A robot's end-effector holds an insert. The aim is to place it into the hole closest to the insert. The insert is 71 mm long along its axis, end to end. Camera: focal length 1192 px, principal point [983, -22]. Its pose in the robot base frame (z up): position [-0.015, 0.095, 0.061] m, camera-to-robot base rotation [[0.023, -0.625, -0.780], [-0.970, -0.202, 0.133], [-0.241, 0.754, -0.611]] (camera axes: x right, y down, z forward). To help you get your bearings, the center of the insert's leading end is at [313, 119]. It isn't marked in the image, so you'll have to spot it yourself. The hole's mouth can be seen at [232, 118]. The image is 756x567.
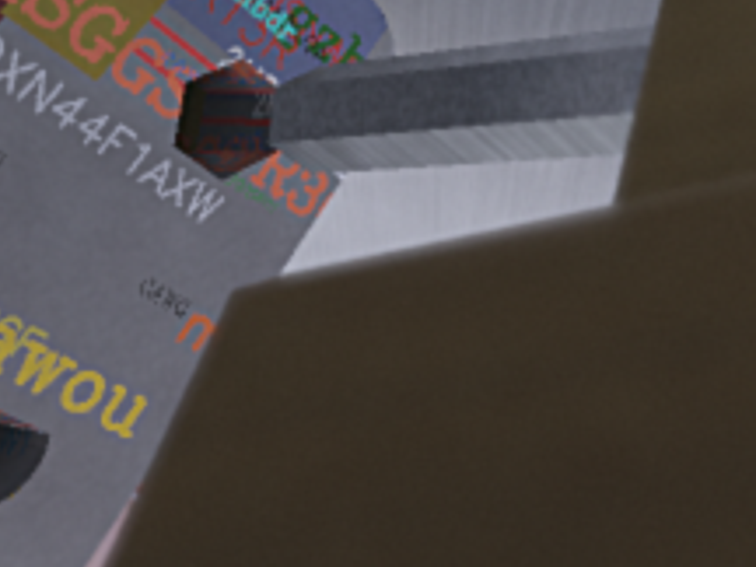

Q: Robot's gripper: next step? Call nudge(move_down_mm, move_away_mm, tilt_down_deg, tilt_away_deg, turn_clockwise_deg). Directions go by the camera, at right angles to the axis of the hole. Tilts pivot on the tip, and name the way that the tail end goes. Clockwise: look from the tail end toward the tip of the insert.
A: nudge(0.2, -0.5, 5, 3, 0)

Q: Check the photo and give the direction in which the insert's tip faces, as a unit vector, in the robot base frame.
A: [-0.42, 0.91, 0.04]

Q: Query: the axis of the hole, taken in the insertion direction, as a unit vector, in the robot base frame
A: [-0.34, 0.94, 0.00]

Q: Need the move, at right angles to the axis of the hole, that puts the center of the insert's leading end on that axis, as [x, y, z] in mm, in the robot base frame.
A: [0.3, 0.1, 0.4]

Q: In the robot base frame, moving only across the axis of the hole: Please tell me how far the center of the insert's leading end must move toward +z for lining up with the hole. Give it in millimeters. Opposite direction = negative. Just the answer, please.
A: +0.4

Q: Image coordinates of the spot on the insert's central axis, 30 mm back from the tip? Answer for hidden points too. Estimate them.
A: [595, 93]

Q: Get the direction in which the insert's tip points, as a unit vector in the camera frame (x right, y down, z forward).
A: [-0.90, 0.11, 0.42]

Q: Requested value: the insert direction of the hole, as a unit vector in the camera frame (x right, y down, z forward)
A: [-0.92, 0.02, 0.39]

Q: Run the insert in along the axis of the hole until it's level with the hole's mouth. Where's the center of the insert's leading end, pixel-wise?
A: [238, 117]

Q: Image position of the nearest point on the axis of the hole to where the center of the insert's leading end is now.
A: [307, 121]

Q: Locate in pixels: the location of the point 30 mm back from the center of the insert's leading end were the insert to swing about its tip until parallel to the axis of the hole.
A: [607, 128]

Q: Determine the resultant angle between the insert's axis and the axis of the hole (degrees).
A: 5.3°

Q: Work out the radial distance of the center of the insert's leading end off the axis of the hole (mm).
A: 0.6 mm
